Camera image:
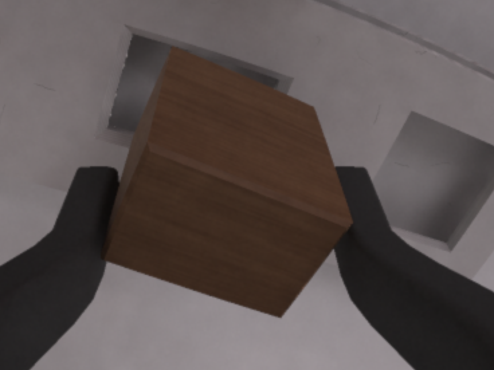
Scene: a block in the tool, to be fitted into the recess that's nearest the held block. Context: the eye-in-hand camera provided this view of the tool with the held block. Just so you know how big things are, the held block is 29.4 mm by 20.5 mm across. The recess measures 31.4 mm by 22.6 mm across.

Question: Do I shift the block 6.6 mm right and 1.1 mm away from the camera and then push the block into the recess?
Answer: Not yet. That move goes the wrong way. Roll the block 5.6° counterclockwise, as seen from its tail end. Shift the block 6.6 mm left and 1.1 mm away from the camera. Then push it straight in.
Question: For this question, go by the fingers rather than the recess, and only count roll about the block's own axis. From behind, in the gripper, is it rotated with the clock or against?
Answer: with
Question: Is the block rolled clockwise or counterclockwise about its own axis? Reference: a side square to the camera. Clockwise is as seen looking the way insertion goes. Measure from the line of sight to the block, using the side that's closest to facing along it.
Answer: clockwise
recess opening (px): x=190, y=108
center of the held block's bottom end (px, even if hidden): x=222, y=119
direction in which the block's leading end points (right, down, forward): [0.00, -0.59, 0.81]
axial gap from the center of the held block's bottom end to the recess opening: 6.8 mm
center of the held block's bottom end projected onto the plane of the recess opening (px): x=222, y=105
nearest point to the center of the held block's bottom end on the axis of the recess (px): x=188, y=122
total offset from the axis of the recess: 6.7 mm
